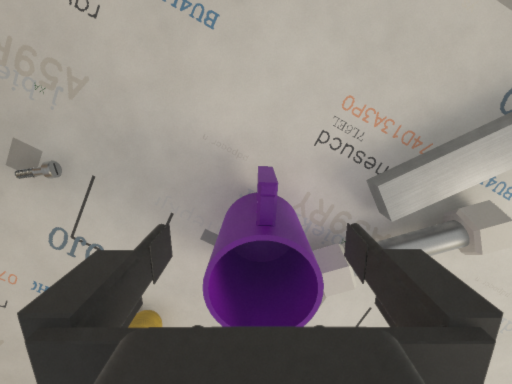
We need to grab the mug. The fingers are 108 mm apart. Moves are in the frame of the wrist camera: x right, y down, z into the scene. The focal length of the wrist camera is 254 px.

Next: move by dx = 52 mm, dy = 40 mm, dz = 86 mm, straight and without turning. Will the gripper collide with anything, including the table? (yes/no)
yes
